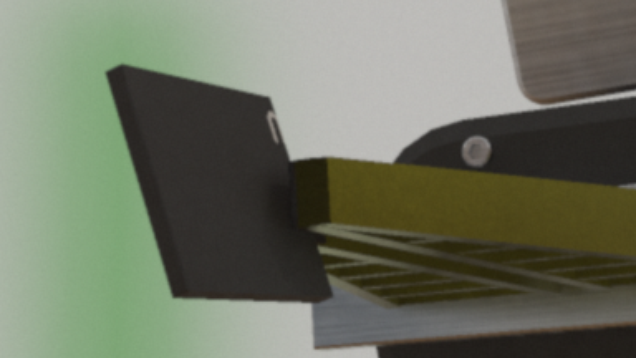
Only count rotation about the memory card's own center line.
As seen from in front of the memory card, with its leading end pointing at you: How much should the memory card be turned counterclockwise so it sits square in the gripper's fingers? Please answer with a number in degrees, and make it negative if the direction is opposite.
-15

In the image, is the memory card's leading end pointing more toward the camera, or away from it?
Toward

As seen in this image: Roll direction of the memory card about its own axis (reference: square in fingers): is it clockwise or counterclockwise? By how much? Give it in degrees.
15 degrees counterclockwise

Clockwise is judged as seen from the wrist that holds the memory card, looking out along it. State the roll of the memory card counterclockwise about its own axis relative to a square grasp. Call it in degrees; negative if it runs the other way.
-15
